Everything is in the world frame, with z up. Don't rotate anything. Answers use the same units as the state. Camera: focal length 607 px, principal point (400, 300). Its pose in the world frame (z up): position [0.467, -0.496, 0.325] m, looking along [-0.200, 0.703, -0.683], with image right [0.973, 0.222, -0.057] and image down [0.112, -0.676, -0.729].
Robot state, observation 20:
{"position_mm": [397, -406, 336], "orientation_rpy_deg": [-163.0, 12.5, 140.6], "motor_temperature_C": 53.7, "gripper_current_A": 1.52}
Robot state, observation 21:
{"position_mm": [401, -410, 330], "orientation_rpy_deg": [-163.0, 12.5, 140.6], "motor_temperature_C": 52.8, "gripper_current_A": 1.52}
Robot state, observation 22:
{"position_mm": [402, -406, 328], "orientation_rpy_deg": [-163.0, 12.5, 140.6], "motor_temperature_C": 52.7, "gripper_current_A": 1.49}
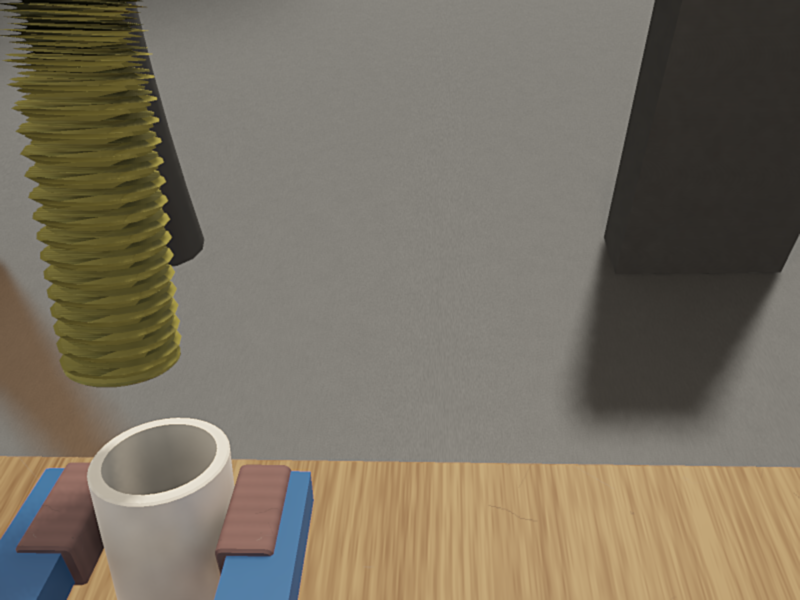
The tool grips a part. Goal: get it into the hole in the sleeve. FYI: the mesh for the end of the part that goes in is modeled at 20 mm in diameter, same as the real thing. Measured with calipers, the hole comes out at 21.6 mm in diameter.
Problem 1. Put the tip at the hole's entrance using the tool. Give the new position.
[404, -411, 305]
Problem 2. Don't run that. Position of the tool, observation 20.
[397, -406, 336]
